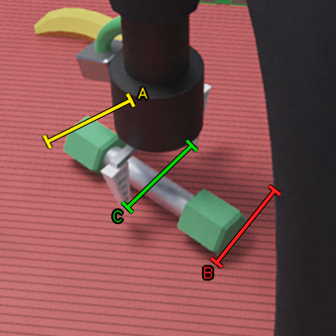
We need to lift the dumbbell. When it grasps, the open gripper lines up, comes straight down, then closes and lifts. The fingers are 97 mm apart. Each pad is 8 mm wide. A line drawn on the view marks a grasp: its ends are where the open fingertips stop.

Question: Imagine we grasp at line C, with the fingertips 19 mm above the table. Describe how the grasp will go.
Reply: It's held firmly, and lifts cleanly.
